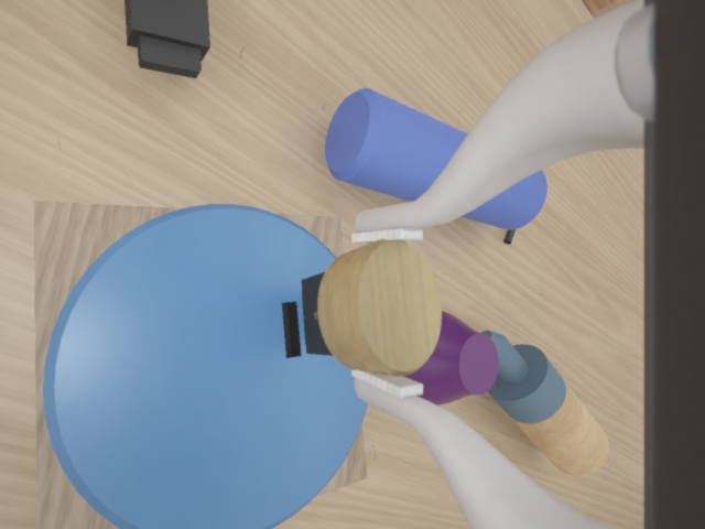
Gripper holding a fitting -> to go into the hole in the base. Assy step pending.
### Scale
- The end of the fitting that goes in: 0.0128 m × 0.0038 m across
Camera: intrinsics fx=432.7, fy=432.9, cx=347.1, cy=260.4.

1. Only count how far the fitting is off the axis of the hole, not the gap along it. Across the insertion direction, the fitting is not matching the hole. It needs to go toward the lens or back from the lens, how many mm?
Toward the lens, 3.8 mm.
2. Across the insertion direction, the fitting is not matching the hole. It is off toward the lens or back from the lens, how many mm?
Back from the lens, 3.8 mm.
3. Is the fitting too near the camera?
No
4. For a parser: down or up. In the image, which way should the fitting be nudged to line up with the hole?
down
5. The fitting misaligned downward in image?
No
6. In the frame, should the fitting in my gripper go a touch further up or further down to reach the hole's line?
down
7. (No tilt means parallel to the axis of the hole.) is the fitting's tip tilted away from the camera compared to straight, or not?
yes
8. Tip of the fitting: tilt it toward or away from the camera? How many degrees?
Toward, 7°
